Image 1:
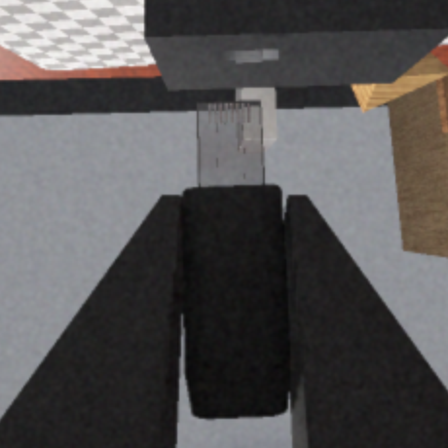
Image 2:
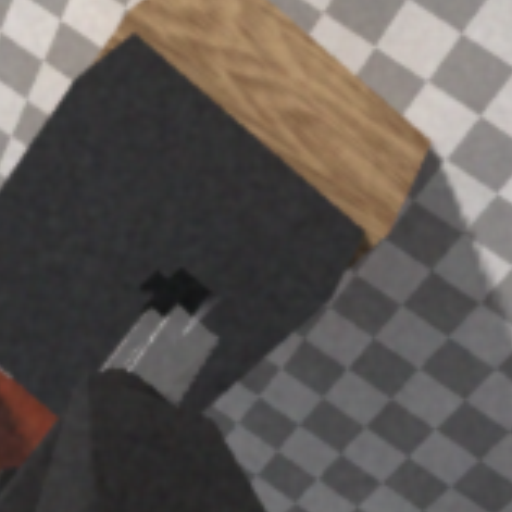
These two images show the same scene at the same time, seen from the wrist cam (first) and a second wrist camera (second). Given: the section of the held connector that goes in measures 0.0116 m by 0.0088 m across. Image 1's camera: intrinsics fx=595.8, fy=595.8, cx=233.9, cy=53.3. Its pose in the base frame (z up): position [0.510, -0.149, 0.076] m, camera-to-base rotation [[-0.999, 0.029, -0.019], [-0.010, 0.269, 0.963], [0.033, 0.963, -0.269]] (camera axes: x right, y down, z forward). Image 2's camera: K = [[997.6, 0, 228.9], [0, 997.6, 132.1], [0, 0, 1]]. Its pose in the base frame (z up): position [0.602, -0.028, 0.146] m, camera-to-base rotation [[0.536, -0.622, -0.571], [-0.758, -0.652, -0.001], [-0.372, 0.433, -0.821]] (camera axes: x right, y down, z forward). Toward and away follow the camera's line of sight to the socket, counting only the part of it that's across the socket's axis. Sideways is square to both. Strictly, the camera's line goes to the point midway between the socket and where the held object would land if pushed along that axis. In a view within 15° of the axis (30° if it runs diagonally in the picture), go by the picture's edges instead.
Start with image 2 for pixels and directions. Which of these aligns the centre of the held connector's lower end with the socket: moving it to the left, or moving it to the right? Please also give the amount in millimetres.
left, 2.7 mm
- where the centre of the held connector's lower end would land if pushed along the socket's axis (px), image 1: (227, 52)
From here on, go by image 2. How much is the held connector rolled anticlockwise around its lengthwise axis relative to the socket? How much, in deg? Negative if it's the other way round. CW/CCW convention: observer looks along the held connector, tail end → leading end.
+1
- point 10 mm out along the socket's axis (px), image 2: (146, 350)
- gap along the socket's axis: 9.9 mm
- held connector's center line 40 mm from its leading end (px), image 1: (237, 340)
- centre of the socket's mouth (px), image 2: (178, 305)
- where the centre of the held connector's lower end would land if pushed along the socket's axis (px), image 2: (206, 299)
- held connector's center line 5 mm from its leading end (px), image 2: (159, 368)
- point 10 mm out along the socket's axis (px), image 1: (251, 106)
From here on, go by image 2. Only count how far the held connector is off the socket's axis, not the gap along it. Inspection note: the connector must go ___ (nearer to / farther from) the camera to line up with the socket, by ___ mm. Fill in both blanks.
Farther from, 4.0 mm
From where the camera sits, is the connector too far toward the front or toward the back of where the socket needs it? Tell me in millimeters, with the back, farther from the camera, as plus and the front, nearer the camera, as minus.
-4.0 mm
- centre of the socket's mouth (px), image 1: (249, 55)
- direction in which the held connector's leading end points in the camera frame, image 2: [0.37, -0.44, 0.82]
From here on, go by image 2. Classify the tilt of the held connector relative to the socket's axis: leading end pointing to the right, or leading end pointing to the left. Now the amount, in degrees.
0 degrees
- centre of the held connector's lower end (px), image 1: (228, 104)
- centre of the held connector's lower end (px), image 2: (176, 344)
